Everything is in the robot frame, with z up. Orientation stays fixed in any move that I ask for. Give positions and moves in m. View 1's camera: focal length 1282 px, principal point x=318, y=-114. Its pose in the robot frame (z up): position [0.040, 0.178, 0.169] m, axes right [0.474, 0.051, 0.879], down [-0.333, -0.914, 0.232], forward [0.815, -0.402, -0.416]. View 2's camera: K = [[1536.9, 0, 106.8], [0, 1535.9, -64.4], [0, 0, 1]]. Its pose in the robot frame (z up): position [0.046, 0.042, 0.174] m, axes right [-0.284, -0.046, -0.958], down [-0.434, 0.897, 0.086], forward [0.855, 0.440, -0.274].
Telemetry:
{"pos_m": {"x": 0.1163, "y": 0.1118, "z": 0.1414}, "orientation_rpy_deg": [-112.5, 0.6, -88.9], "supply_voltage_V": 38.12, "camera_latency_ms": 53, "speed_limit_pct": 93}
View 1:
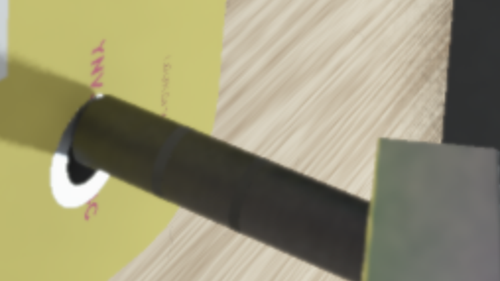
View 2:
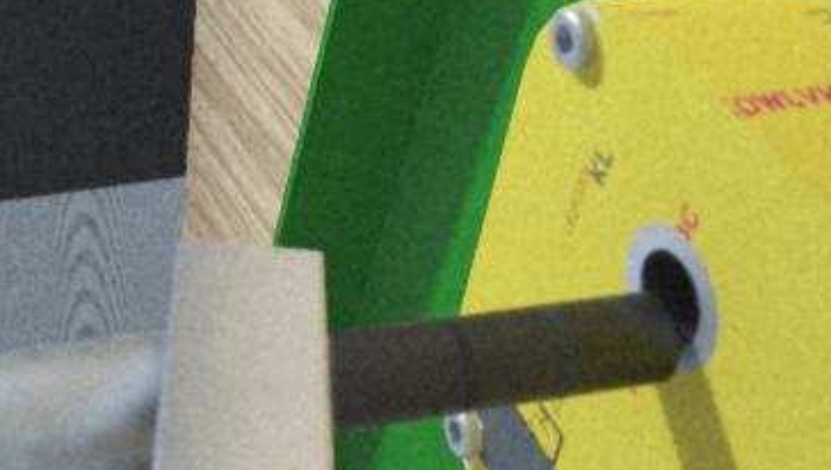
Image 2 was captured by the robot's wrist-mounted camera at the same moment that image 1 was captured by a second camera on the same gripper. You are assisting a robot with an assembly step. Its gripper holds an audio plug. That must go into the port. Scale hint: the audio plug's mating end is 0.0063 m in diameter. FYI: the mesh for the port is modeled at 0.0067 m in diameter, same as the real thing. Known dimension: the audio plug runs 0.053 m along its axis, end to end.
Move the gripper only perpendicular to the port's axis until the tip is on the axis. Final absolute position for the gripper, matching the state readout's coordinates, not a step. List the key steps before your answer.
Now at {"x": 0.1163, "y": 0.1118, "z": 0.1414}
Move by {"x": 0.0005, "y": -0.0030, "z": 0.0000}
x: 0.1163 + 0.0005 = 0.1168
y: 0.1118 - 0.0030 = 0.1088
z: 0.1414 + 0.0000 = 0.1414
Answer: {"x": 0.1168, "y": 0.1088, "z": 0.1414}
